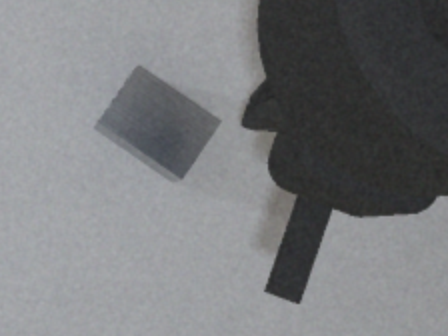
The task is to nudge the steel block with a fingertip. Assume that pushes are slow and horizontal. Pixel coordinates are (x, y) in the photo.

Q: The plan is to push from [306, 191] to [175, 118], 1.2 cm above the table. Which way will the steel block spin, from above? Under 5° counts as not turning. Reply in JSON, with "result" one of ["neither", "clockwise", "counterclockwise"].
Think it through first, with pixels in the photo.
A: In the photo, it goes mostly left.
The center of mass is at [155, 124].
The push's line passes above the center of mass.
Pushing left, above the center of mass, turns it counterclockwise.
Answer: {"result": "counterclockwise"}
